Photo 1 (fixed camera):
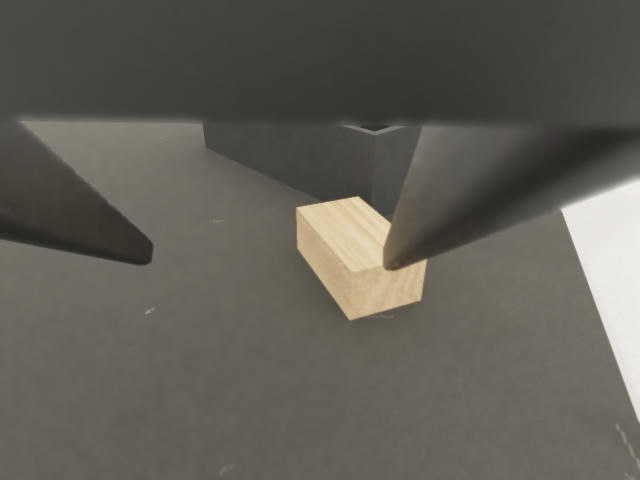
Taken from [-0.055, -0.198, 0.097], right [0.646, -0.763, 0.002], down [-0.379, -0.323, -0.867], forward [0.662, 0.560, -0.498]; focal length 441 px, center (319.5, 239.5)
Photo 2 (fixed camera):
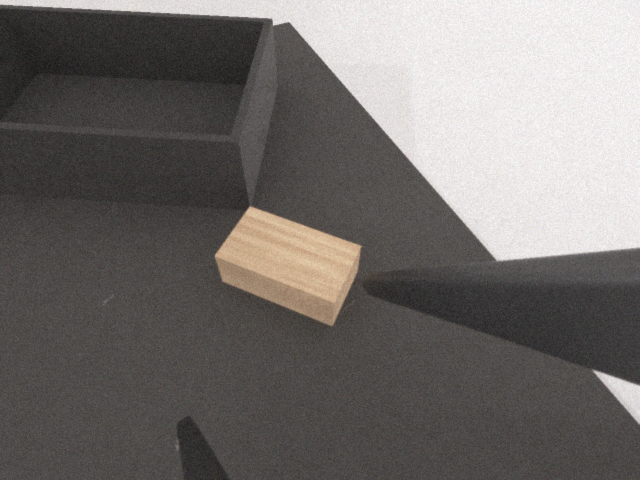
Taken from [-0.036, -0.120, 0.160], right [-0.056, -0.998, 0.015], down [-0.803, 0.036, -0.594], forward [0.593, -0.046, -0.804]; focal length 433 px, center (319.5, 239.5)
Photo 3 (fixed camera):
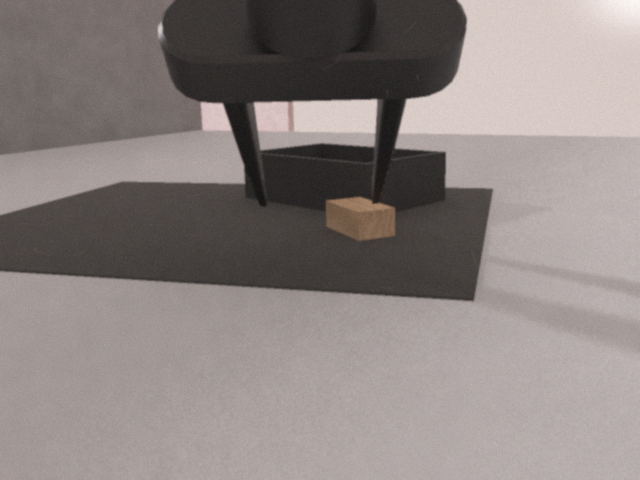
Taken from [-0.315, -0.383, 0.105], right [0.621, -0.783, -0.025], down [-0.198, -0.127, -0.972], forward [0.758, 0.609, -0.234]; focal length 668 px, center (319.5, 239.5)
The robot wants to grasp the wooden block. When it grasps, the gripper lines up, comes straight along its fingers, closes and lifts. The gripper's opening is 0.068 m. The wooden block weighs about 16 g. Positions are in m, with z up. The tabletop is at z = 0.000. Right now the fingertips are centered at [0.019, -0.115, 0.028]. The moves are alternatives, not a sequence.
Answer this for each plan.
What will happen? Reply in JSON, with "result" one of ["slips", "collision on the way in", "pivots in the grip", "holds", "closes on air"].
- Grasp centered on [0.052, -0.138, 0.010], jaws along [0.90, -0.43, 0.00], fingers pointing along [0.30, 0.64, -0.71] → {"result": "holds"}
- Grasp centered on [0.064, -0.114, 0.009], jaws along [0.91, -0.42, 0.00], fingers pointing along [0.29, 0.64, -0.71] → {"result": "holds"}
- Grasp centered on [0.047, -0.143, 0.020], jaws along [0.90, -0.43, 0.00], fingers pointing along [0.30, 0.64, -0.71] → {"result": "closes on air"}
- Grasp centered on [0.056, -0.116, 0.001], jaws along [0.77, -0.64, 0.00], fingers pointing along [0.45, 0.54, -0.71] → {"result": "collision on the way in"}
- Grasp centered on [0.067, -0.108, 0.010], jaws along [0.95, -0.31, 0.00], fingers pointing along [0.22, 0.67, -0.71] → {"result": "holds"}
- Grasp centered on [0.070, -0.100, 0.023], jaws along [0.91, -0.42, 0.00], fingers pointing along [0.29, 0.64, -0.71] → {"result": "closes on air"}
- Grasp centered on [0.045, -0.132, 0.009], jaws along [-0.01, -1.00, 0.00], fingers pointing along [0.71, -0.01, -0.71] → {"result": "slips"}
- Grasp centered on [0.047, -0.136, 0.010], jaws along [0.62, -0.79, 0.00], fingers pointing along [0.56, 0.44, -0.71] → {"result": "slips"}
